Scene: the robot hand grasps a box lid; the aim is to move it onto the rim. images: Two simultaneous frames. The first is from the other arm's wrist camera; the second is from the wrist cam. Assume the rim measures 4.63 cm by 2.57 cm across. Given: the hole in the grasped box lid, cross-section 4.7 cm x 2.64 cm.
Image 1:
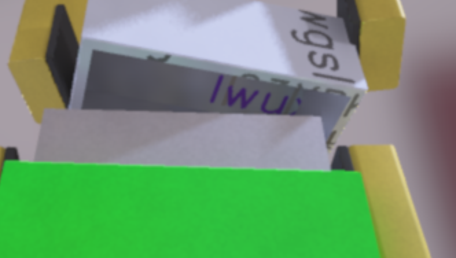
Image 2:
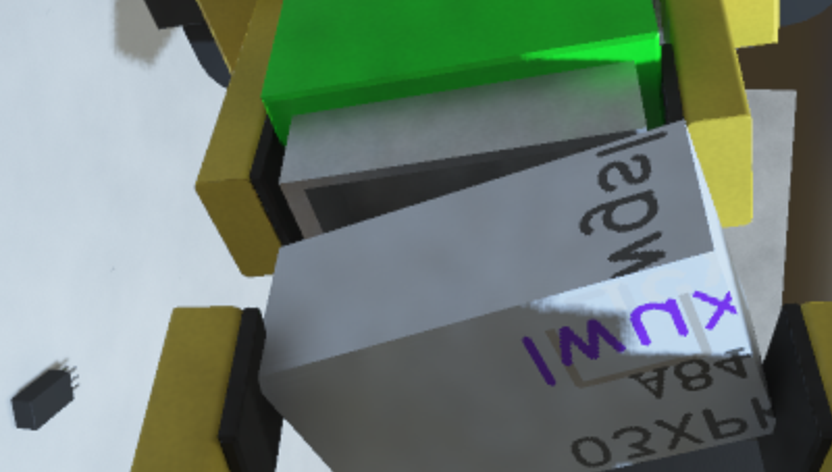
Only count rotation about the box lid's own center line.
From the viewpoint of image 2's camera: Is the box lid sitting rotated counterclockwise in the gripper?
yes

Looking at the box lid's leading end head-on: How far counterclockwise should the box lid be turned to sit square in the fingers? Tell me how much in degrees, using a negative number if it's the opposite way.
+22.6

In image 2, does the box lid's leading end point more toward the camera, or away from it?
away
